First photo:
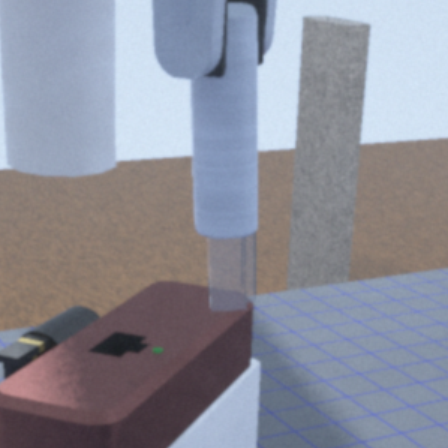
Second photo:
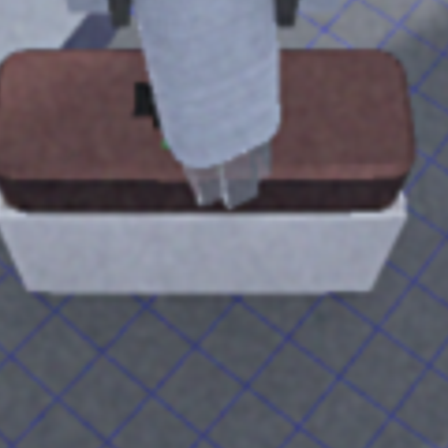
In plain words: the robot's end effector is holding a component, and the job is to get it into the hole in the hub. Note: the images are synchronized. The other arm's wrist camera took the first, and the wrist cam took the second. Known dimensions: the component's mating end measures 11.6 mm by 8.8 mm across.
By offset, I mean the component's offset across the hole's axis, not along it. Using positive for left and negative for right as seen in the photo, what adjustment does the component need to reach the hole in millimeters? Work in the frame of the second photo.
+9.6 mm
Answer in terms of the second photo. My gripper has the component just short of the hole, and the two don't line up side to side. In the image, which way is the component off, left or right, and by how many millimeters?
Right, 9.6 mm
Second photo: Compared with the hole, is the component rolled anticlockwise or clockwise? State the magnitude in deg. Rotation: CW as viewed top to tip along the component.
25° anticlockwise
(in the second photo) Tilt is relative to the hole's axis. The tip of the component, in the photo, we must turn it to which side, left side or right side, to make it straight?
left
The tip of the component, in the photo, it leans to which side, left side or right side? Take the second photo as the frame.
right
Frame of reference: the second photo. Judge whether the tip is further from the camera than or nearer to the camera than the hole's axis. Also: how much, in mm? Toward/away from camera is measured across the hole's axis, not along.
18.7 mm nearer
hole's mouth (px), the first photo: (117, 344)
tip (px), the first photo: (226, 298)
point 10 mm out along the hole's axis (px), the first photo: (117, 295)
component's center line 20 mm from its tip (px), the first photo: (225, 198)
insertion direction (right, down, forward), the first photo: [-0.04, 0.90, 0.44]
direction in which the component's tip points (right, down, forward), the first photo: [0.01, 0.86, 0.51]
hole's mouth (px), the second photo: (169, 99)
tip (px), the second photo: (227, 173)
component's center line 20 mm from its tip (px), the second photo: (218, 105)
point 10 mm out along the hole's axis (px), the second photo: (167, 68)
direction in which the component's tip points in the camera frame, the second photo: [0.10, 0.58, 0.81]
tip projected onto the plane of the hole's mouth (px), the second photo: (225, 199)
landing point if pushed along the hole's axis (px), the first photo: (225, 344)
